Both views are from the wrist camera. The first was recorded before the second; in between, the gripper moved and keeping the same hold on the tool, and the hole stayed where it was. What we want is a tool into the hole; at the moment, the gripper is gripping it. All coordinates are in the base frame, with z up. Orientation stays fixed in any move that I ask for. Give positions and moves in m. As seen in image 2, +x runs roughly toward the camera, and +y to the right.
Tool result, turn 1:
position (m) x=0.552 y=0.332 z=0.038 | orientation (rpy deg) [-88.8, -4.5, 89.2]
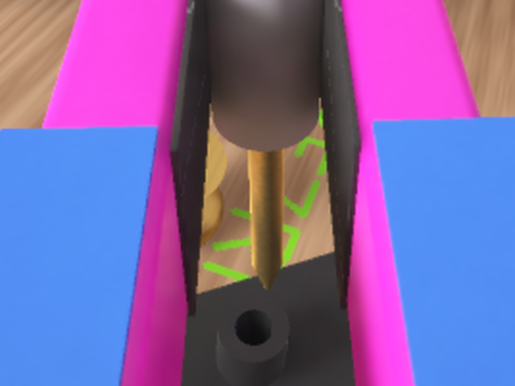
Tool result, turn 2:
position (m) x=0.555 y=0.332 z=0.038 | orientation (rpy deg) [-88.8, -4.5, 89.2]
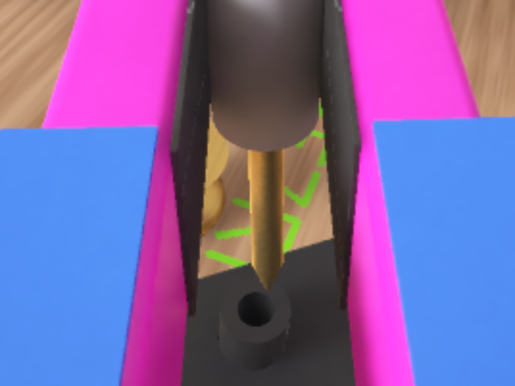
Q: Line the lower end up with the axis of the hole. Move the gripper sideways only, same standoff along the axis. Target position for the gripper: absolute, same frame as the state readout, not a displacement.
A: x=0.557 y=0.330 z=0.038

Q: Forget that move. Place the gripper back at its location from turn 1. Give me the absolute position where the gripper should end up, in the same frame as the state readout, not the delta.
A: x=0.552 y=0.332 z=0.038

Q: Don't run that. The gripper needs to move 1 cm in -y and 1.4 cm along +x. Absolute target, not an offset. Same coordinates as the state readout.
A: x=0.569 y=0.322 z=0.038
